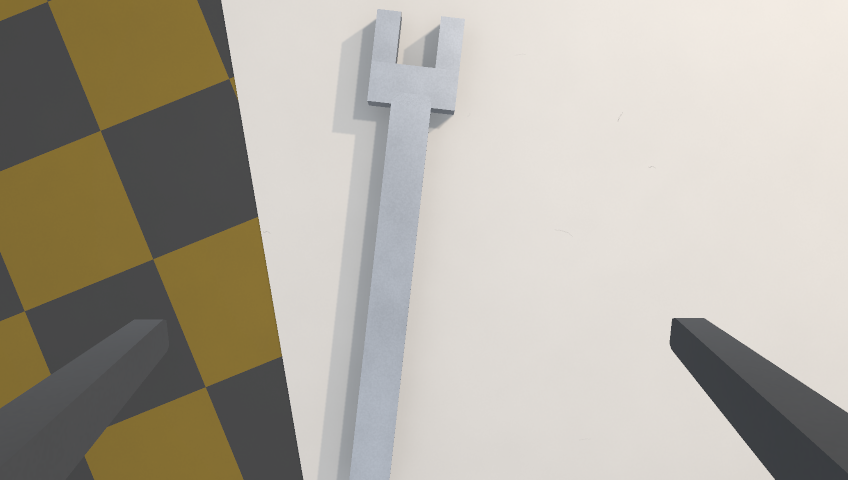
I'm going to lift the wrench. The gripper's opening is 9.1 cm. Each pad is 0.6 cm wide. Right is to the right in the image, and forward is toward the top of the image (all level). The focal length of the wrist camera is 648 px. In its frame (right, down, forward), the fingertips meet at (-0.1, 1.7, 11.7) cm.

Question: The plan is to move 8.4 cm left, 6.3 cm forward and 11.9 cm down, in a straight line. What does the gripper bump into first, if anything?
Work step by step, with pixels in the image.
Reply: Path of the gripper's tip: (419, 331) to (187, 109)
Height above the table: 15.2 cm to 3.4 cm
Nothing is in the way.
Answer: Nothing

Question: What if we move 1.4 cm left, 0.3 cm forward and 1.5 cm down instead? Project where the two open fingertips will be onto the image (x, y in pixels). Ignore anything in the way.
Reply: (130, 306) and (576, 305)
